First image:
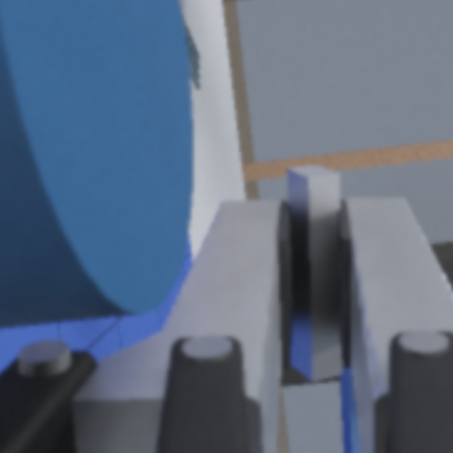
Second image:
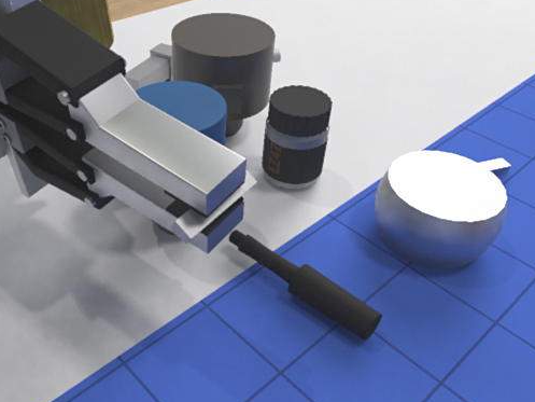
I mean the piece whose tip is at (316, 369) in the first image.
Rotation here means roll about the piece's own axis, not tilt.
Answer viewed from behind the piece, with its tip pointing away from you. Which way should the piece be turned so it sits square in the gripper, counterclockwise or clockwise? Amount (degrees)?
clockwise, 28 degrees
